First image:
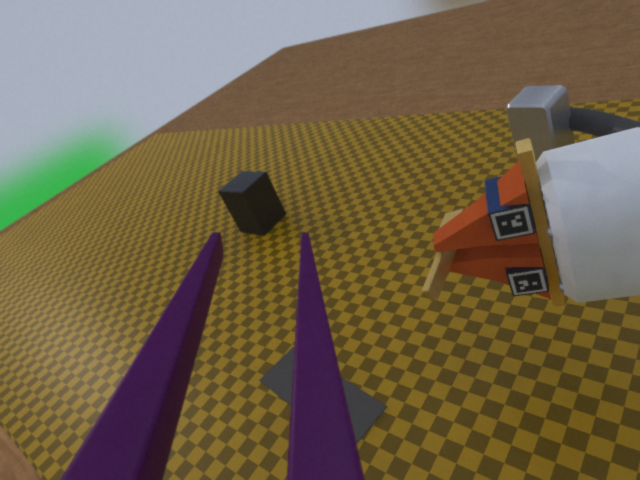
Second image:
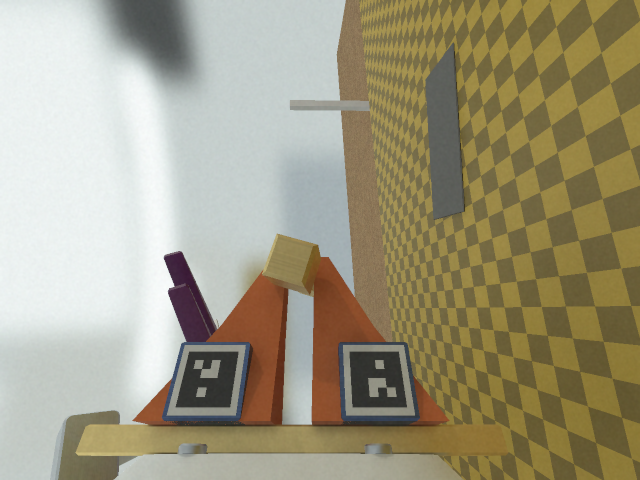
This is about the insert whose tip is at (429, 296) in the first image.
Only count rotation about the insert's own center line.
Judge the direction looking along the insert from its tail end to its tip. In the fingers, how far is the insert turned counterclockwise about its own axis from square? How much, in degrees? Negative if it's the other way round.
-17
